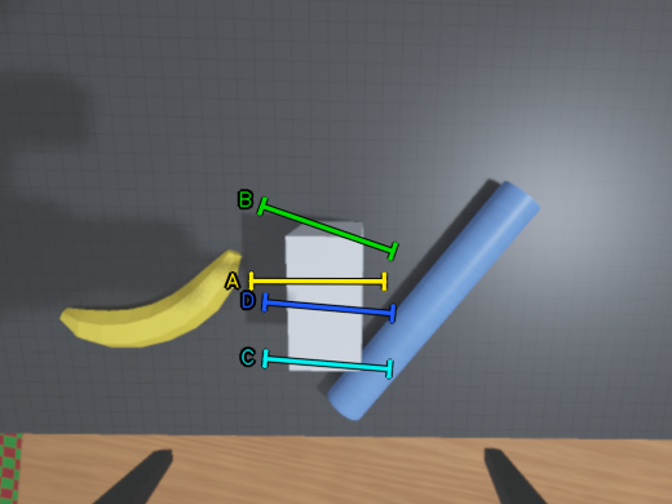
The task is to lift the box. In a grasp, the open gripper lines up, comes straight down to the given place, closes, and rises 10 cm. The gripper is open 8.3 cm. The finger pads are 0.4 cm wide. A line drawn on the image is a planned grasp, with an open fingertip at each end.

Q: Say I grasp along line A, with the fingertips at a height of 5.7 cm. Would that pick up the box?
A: Yes
